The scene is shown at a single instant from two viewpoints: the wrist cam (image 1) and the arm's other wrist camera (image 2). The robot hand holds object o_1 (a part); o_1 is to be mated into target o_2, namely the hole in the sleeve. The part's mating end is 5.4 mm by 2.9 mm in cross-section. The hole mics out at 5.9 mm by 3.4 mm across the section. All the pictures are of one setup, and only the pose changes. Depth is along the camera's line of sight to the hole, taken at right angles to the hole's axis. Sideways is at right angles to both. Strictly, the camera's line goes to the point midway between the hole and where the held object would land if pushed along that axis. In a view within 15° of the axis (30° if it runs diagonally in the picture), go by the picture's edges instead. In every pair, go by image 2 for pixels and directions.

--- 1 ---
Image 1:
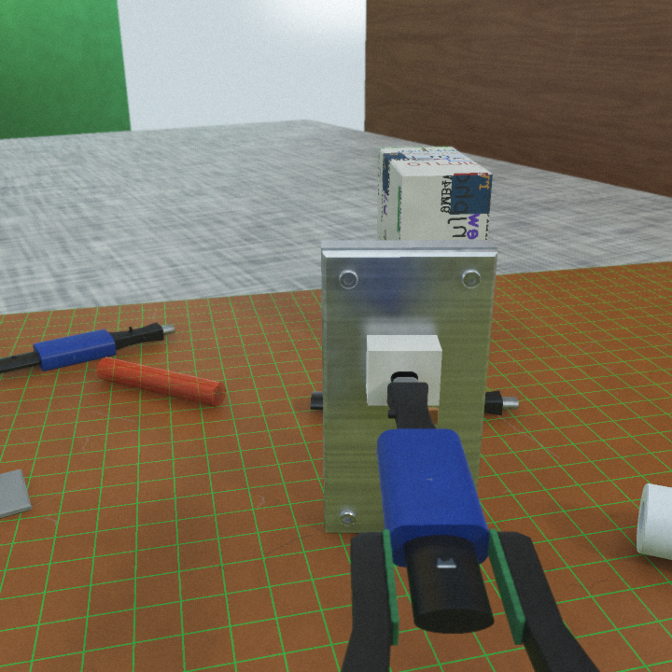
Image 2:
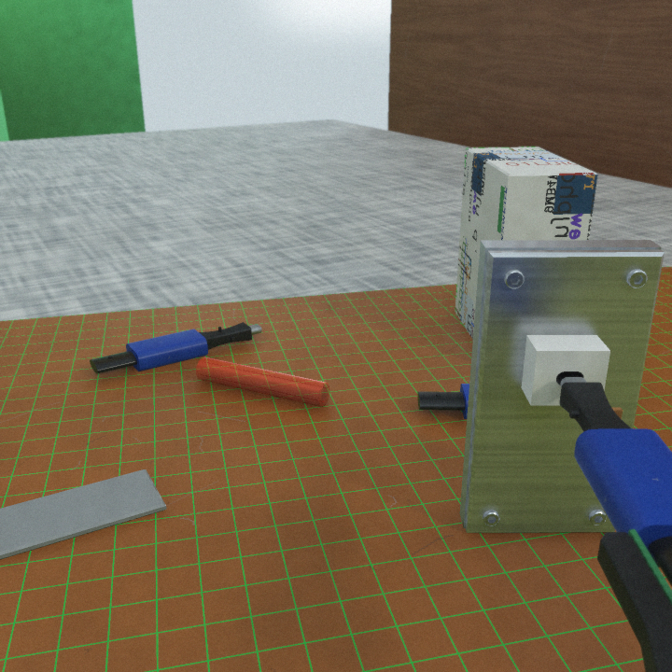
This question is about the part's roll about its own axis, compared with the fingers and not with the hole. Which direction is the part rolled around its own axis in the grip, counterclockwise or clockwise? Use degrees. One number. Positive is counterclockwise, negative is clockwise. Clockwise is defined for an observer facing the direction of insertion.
0
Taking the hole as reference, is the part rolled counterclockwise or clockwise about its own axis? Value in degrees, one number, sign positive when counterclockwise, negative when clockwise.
0
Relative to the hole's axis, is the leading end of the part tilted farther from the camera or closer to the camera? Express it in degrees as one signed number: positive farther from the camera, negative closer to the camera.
0
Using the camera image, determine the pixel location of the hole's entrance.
(569,378)
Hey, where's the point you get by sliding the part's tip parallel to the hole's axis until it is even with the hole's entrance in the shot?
(569,378)
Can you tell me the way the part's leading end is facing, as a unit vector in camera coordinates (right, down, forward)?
[0.00, -0.39, 0.92]

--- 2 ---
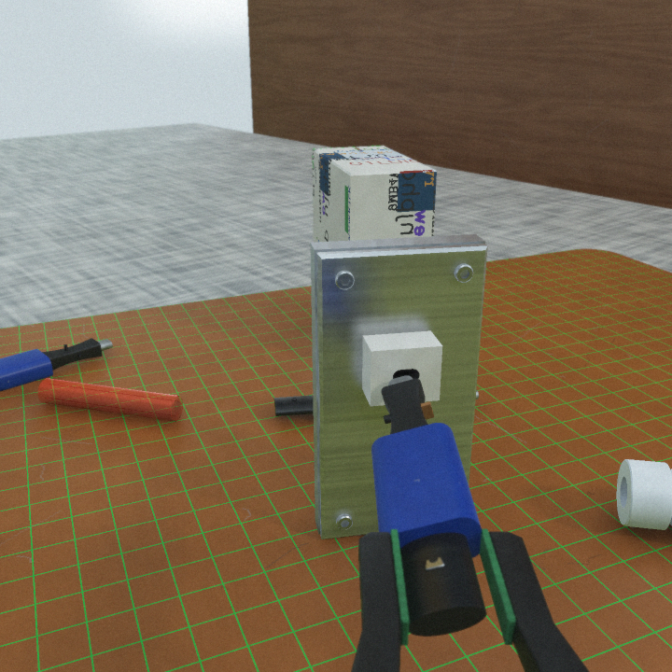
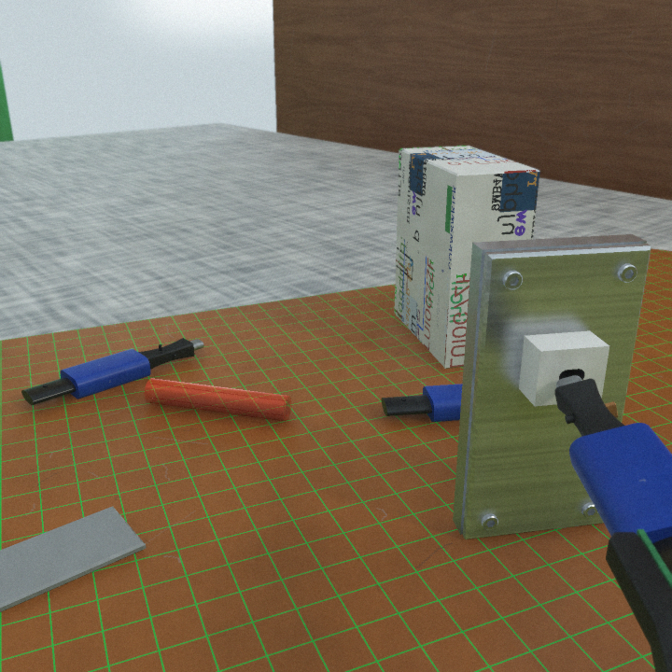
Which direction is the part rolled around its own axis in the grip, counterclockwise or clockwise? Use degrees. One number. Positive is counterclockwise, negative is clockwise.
17
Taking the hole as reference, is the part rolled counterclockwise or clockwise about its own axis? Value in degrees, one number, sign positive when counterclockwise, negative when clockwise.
17
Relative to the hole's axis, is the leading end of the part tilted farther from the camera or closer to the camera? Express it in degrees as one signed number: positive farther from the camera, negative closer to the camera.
7
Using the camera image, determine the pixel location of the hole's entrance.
(571,376)
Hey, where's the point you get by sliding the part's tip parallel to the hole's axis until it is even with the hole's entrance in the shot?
(564,379)
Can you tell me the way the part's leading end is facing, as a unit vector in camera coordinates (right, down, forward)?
[0.00, -0.39, 0.92]

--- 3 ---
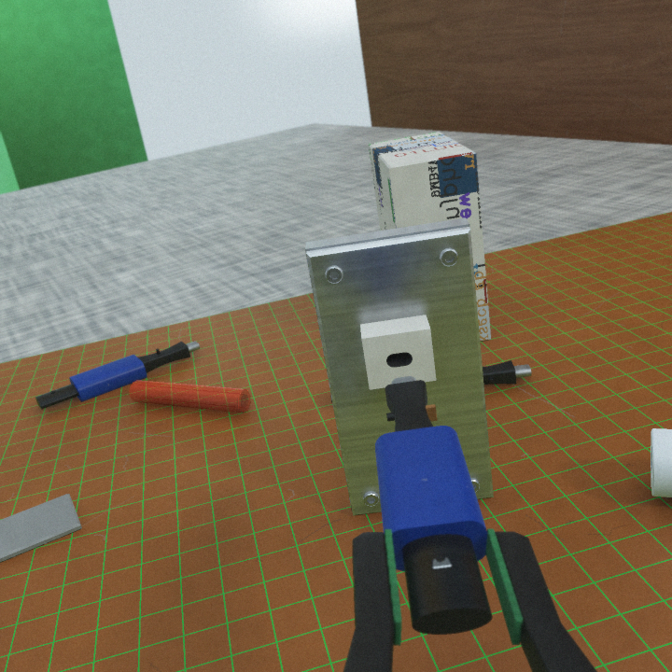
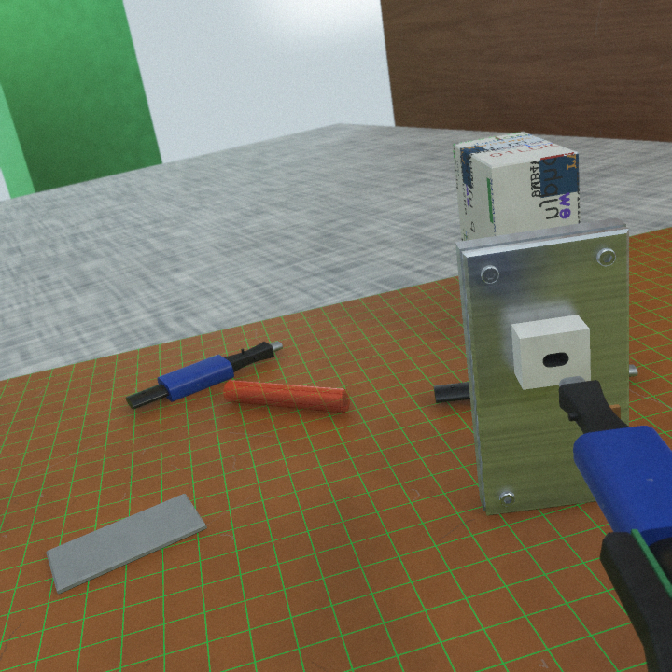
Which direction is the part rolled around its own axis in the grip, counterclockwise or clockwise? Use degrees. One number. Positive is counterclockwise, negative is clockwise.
9
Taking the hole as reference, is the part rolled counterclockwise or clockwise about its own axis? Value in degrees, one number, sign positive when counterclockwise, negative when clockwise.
0
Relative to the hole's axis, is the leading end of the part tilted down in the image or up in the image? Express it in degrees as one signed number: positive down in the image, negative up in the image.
0
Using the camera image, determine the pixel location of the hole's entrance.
(555,359)
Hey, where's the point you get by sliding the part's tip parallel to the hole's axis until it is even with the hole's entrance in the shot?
(555,359)
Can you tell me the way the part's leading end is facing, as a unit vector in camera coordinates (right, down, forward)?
[0.00, -0.39, 0.92]

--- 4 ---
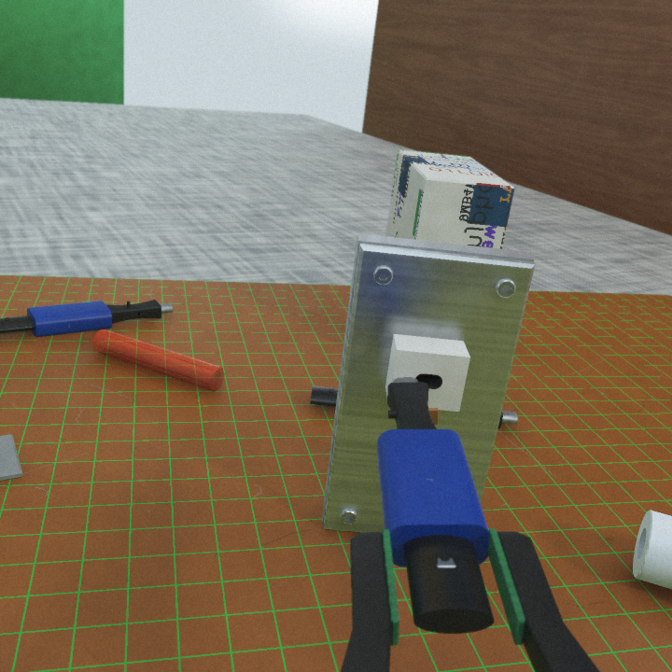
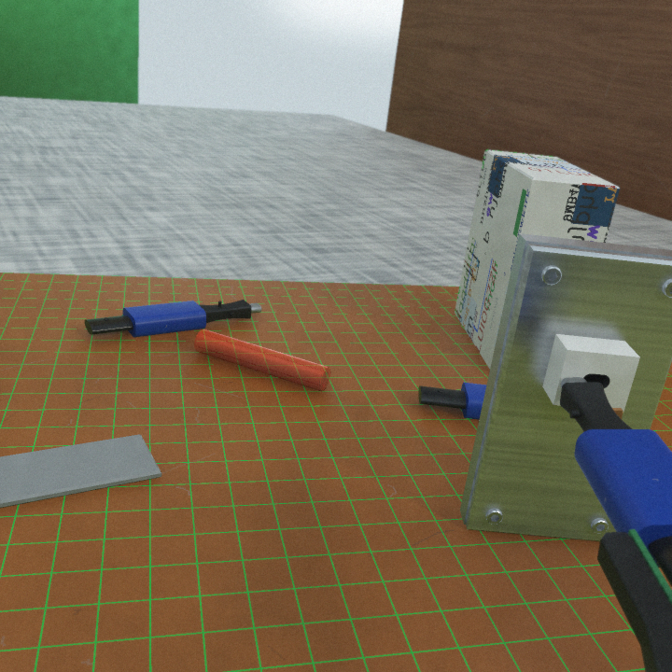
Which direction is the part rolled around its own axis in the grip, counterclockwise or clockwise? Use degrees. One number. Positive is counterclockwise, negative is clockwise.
0
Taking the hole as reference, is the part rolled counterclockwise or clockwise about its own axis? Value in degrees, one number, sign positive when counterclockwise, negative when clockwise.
7
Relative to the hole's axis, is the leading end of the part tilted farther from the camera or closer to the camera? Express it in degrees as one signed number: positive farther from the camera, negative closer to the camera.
0
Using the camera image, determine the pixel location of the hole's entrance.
(596,381)
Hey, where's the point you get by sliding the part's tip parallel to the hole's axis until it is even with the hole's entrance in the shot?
(572,382)
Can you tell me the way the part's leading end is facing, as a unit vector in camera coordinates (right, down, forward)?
[0.00, -0.39, 0.92]

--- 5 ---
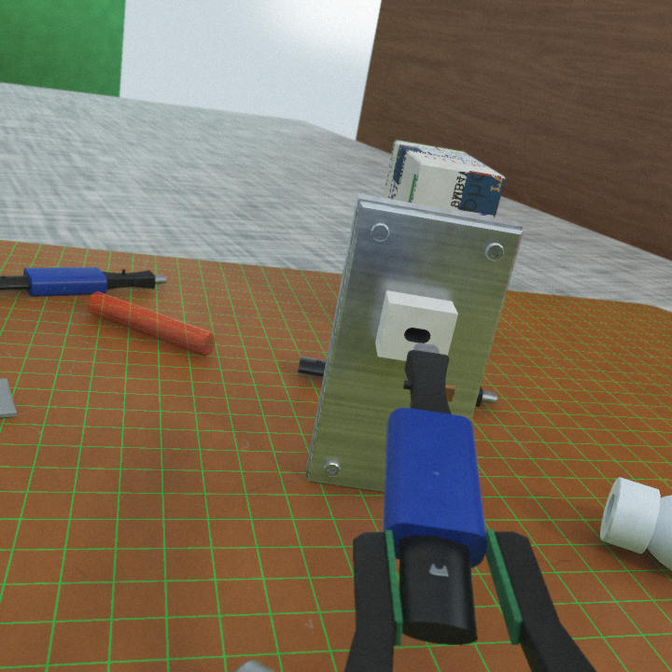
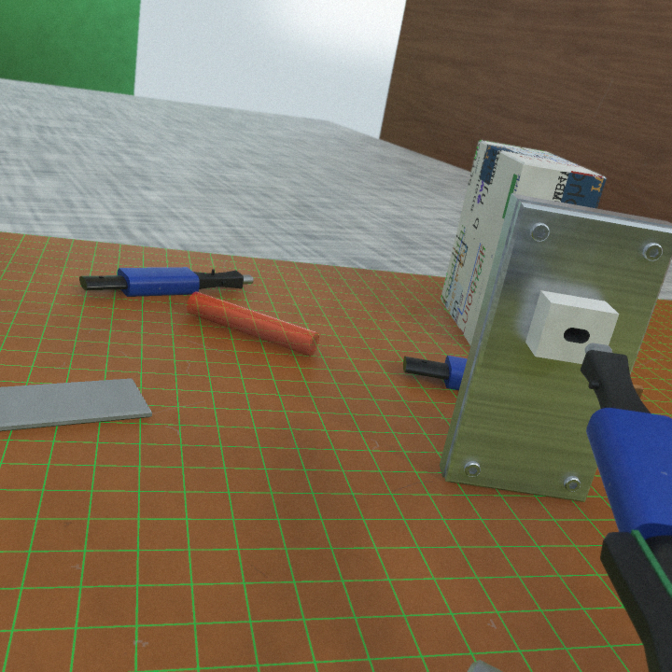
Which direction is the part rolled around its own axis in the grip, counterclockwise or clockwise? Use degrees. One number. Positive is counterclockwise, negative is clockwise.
-7
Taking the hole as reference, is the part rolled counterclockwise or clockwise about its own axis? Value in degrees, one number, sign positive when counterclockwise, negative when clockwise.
3
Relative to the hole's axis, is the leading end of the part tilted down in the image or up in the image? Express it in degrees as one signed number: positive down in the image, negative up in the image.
-10
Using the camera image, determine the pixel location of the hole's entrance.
(576,335)
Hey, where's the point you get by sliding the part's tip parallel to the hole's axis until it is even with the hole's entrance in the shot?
(579,328)
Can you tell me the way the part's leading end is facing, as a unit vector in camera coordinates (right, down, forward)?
[0.08, -0.52, 0.85]

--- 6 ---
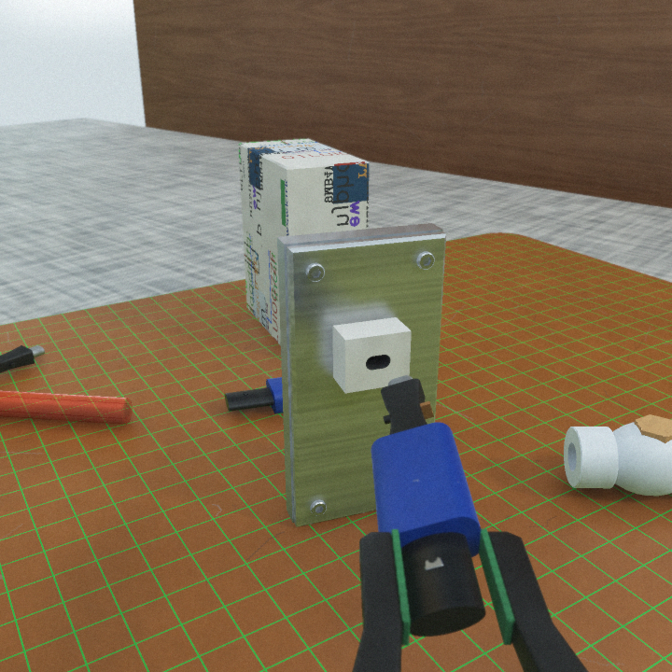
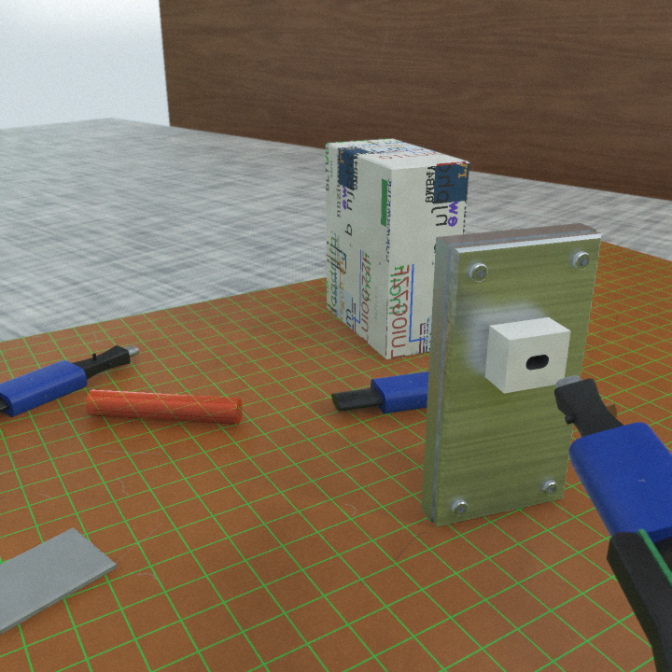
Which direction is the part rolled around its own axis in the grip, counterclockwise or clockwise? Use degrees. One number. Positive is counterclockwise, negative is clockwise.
18
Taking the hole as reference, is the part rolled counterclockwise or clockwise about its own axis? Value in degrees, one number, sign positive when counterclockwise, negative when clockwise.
18
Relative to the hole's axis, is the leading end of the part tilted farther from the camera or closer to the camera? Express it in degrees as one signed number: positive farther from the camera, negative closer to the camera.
15
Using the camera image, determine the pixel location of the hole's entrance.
(537,362)
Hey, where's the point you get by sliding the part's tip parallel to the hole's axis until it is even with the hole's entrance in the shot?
(541,363)
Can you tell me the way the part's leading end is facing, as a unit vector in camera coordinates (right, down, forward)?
[0.00, -0.39, 0.92]
